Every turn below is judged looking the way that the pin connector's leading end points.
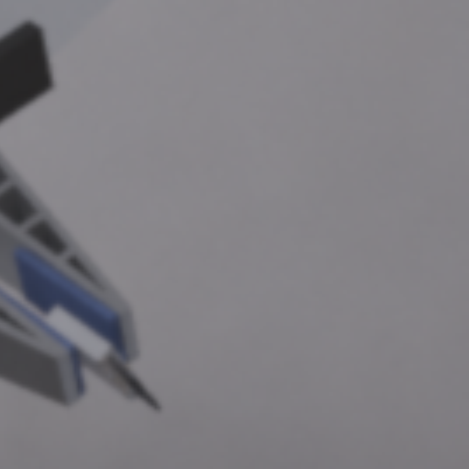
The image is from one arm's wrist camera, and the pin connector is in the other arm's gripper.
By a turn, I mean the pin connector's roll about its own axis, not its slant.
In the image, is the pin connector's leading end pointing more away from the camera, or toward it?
toward
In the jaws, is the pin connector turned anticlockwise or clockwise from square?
clockwise
